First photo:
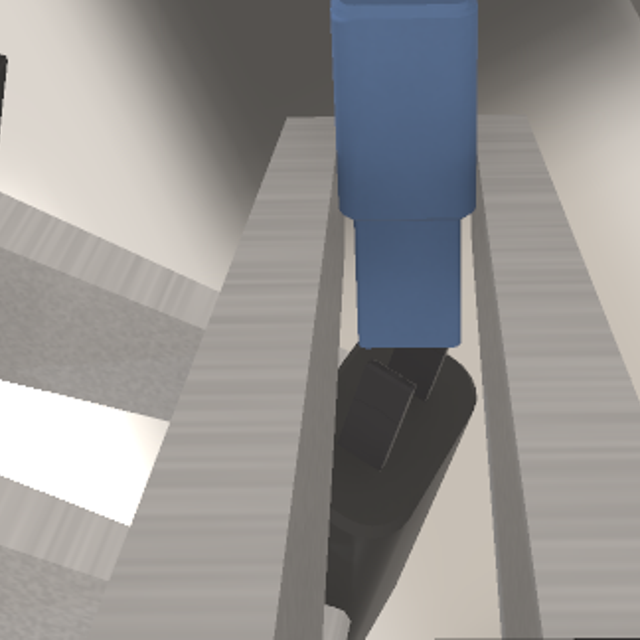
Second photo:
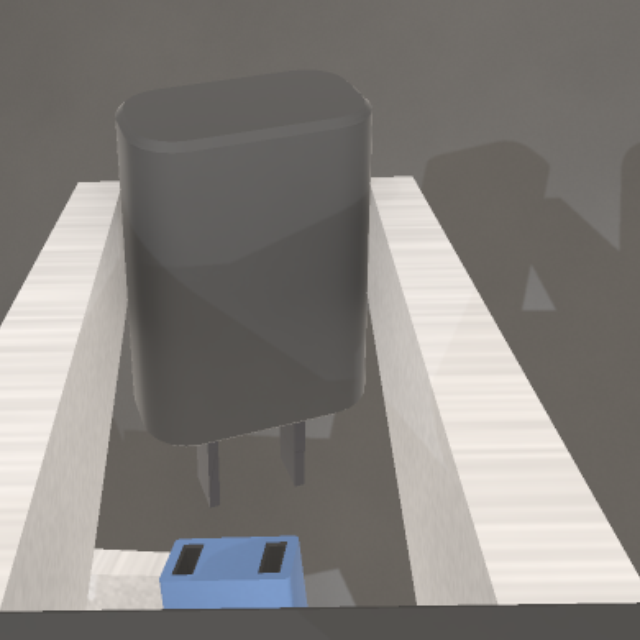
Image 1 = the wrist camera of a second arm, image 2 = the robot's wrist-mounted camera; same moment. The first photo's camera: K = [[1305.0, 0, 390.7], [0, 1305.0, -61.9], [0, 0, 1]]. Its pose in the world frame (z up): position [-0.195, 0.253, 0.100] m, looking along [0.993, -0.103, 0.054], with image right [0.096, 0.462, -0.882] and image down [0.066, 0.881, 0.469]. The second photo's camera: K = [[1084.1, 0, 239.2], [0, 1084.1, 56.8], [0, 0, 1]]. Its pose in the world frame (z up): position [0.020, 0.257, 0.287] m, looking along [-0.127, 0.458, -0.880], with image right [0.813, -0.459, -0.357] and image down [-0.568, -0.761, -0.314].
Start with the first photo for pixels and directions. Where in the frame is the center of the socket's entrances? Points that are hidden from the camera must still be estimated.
[409, 290]

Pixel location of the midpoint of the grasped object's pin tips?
[415, 339]

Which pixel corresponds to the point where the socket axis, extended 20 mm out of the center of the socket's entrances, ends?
[411, 422]

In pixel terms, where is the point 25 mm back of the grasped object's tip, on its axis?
[367, 462]

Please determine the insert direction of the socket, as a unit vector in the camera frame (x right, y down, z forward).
[-0.02, -0.91, -0.41]

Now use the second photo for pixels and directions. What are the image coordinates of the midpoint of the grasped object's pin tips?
[251, 482]

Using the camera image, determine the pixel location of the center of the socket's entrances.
[230, 558]

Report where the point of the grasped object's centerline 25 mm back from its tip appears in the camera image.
[248, 338]

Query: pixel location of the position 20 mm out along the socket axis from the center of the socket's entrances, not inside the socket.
[212, 427]

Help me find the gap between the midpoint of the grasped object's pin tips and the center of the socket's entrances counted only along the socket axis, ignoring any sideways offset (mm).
11.1 mm

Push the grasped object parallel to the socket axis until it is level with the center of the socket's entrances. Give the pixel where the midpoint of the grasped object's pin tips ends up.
[260, 554]

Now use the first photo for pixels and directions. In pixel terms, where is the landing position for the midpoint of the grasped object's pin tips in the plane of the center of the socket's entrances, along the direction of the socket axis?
[414, 265]

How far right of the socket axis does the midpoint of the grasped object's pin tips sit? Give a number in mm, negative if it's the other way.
0.7

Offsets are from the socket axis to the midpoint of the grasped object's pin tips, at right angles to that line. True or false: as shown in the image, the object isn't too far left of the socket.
True

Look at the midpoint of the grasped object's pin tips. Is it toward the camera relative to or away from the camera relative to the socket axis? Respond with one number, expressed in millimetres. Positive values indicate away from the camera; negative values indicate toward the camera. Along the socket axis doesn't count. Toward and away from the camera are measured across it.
4.5

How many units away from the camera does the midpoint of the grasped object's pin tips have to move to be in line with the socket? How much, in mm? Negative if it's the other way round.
-4.5

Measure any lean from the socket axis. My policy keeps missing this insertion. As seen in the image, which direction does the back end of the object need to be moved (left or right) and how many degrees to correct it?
Right, 15 degrees

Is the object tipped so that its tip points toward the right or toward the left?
Its tip points toward the right.

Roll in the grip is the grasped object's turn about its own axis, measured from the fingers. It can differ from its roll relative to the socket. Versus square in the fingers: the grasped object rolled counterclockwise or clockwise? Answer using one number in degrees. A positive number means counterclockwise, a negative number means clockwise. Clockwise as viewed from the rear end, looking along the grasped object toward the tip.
18

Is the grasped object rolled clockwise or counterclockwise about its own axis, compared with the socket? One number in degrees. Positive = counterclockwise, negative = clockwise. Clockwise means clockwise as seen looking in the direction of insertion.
27

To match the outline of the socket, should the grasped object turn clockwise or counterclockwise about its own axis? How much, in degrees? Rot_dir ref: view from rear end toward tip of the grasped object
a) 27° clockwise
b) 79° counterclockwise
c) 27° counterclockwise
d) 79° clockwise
a

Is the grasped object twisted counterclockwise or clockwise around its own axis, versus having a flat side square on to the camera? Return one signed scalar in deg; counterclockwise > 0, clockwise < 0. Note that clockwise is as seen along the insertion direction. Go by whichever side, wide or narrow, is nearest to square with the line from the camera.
10

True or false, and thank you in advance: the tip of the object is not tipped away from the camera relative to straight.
True

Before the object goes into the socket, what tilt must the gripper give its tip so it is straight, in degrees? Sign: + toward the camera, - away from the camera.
-9°
